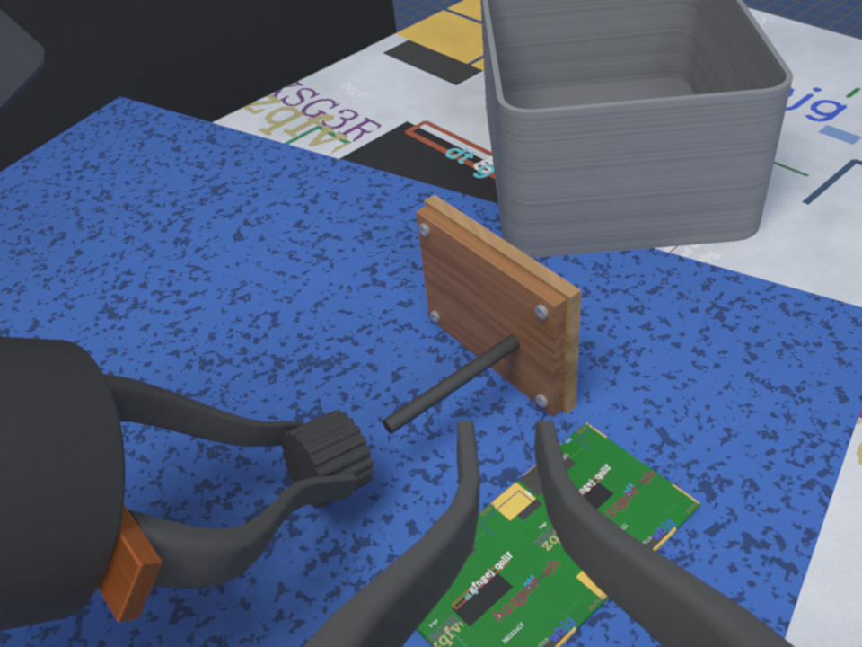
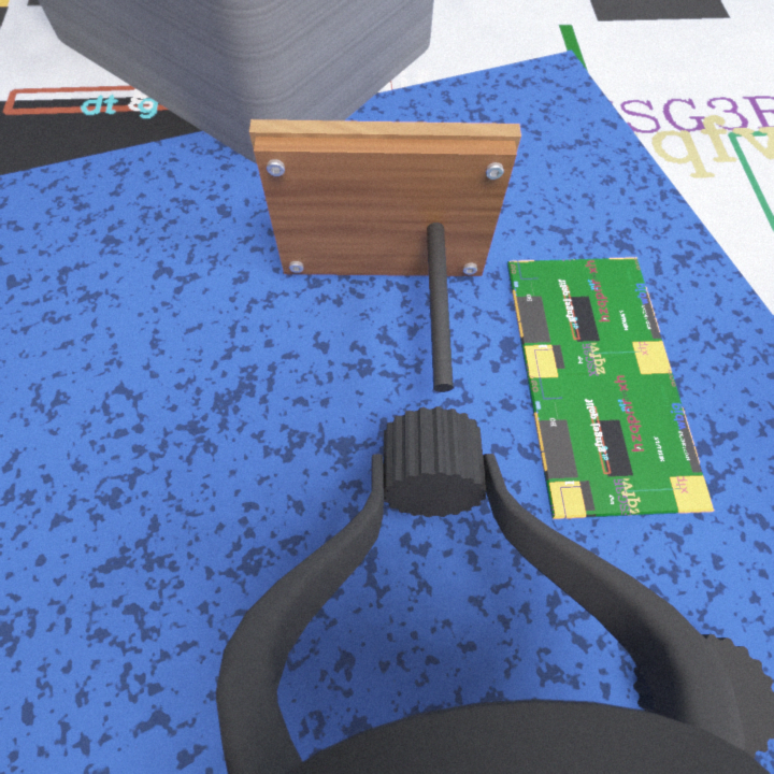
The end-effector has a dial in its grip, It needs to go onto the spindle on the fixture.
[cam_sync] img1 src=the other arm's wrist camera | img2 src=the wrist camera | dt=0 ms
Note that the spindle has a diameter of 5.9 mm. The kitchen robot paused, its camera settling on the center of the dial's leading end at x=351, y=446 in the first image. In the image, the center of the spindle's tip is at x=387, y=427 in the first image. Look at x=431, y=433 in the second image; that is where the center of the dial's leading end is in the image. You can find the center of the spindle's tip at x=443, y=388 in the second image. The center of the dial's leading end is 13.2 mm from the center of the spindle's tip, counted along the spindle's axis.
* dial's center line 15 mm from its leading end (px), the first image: x=313, y=464
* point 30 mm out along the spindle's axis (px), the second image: x=448, y=488
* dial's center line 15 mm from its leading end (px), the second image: x=433, y=480
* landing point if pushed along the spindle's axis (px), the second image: x=430, y=391
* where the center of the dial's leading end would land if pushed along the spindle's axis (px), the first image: x=382, y=426
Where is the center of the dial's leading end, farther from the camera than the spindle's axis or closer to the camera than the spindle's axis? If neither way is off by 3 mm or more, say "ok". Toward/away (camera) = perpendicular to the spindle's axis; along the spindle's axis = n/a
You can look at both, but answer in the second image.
ok
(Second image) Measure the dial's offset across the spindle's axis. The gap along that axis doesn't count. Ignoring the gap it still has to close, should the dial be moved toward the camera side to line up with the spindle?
Yes
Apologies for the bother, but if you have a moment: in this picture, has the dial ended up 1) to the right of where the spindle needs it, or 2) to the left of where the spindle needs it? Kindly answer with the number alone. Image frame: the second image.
2
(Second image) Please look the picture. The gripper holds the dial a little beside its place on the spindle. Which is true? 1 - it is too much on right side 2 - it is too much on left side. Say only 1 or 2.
2
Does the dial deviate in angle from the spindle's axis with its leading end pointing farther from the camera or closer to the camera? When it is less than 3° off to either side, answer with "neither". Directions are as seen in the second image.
farther
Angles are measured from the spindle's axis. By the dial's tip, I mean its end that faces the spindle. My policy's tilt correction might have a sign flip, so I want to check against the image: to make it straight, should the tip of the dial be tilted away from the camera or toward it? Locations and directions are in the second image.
The tip should be tilted toward the camera.
